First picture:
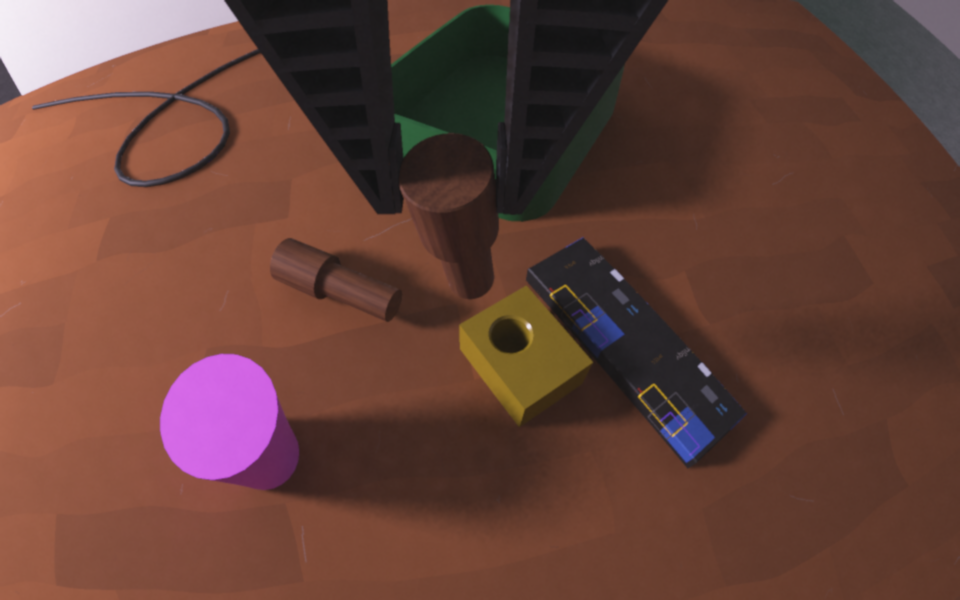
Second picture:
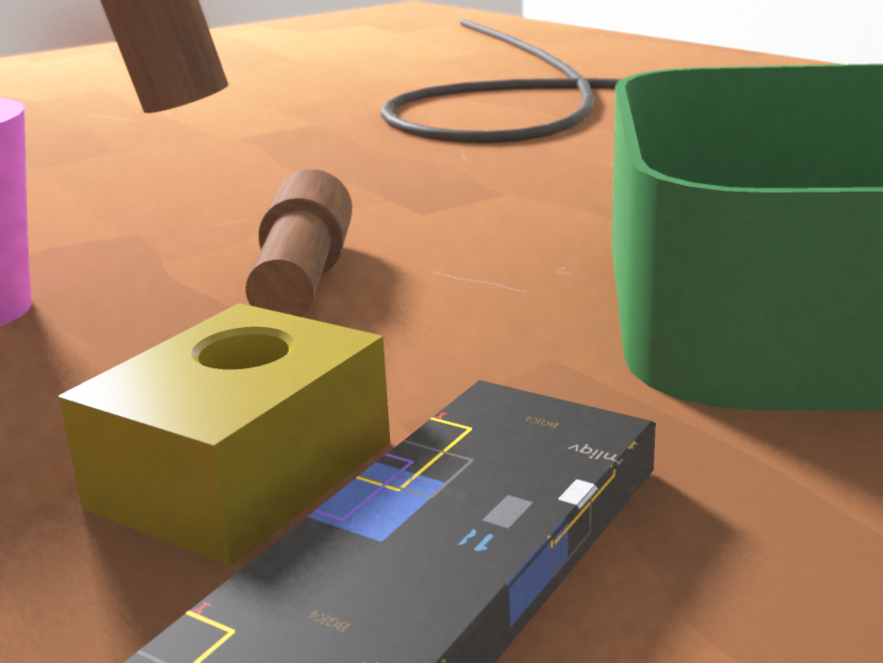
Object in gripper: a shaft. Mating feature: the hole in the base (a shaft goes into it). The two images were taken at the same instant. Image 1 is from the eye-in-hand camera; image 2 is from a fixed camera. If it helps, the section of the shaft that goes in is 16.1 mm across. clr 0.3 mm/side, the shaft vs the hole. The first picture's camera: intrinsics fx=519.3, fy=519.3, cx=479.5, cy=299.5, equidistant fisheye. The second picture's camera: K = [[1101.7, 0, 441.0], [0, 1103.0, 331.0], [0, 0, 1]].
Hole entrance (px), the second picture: (243, 347)
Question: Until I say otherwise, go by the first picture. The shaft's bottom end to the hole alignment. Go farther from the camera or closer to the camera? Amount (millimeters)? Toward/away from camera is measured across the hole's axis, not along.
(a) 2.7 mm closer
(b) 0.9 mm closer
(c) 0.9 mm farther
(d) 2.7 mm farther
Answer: d
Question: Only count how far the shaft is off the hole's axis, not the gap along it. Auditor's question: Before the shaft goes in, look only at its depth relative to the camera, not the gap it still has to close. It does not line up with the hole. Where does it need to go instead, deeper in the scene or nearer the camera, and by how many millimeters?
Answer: Deeper in the scene, 2.7 mm
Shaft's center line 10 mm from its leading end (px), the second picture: (166, 44)
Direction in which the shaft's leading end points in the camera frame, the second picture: [0.27, 0.88, 0.38]
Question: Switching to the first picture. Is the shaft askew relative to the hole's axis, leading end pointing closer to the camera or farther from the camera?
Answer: Farther
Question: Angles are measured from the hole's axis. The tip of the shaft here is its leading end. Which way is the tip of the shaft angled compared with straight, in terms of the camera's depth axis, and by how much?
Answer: Away from the camera, 12°
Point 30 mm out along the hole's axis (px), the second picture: (223, 190)
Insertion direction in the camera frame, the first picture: [-0.02, 0.53, 0.85]
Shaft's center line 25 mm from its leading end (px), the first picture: (463, 245)
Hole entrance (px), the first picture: (510, 334)
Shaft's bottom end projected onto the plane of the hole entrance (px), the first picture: (470, 336)
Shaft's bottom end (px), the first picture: (471, 277)
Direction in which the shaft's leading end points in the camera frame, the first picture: [0.08, 0.34, 0.94]
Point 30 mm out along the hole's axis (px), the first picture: (516, 295)
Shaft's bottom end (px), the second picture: (186, 98)
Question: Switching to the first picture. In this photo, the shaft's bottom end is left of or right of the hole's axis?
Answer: Left
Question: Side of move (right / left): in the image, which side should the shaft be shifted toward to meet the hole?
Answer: Right
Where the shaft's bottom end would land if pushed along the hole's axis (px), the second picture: (216, 316)
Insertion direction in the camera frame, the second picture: [0.04, 0.91, 0.41]
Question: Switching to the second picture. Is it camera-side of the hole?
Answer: No.
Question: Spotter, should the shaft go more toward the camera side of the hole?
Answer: Yes
